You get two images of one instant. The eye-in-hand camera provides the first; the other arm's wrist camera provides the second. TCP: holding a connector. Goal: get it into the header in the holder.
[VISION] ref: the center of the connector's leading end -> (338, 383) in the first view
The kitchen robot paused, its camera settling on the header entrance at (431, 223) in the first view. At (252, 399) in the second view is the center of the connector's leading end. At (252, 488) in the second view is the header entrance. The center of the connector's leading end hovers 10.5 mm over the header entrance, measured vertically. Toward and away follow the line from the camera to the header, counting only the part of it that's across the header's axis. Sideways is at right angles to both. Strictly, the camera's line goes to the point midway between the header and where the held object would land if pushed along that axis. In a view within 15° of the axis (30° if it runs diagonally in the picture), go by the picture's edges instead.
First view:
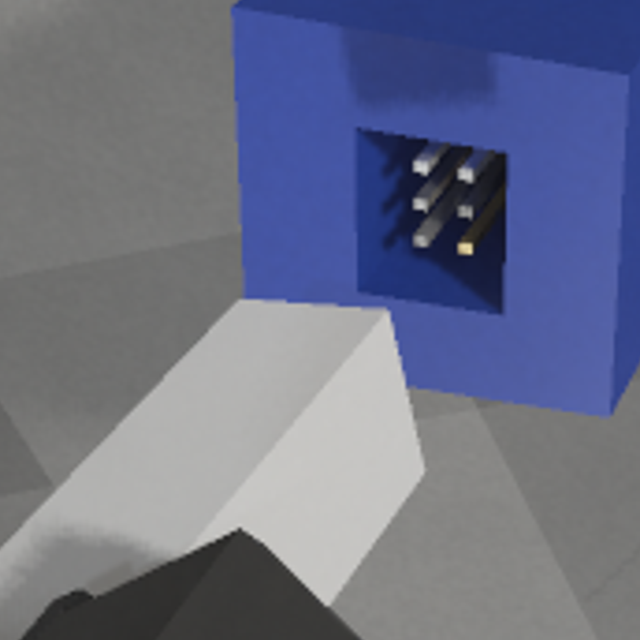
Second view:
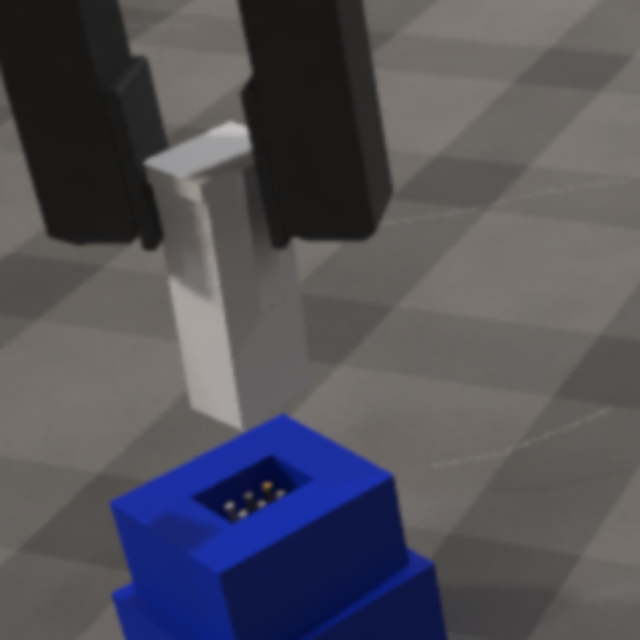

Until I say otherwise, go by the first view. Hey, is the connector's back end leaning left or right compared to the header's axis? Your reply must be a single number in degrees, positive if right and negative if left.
-2

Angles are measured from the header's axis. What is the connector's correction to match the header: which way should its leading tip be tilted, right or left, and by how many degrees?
Left, 2 degrees

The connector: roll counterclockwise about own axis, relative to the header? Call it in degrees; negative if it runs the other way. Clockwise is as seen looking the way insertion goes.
9

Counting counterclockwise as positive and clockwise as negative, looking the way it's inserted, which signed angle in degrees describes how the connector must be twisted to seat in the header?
-9°

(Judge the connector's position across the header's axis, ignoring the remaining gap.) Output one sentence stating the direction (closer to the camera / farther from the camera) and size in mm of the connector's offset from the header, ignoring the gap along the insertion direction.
The connector is 2 mm farther from the camera.

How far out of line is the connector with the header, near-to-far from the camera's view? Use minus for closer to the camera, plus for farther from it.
+2 mm

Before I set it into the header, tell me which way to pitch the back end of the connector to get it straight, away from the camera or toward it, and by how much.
Toward the camera by 4°

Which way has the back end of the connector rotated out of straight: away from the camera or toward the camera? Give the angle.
Away from the camera, 4°

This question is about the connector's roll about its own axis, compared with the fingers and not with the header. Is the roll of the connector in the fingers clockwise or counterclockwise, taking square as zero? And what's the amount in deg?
31° clockwise

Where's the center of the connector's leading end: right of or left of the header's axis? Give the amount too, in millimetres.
1 mm right

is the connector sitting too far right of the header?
yes

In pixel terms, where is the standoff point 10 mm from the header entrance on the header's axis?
(340, 338)

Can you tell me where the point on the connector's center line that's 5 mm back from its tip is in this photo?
(280, 453)

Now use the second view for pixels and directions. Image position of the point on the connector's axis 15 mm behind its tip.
(234, 278)

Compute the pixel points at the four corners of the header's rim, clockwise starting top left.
(189, 497), (271, 454), (315, 479), (232, 524)

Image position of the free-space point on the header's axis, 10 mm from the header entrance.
(234, 412)

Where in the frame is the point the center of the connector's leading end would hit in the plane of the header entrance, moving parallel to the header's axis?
(270, 478)

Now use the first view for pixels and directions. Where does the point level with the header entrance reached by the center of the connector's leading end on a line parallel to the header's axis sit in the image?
(431, 260)
